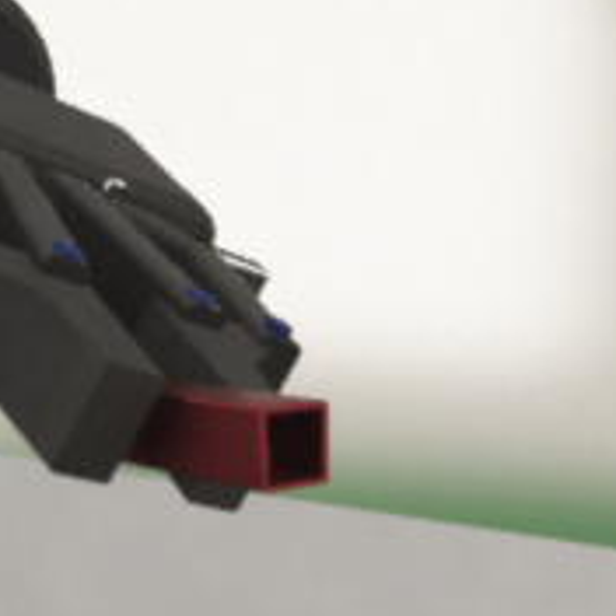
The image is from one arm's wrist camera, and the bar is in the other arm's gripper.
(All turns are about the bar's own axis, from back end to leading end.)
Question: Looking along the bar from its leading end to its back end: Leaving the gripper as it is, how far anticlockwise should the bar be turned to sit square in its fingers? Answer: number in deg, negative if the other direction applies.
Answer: -18.1
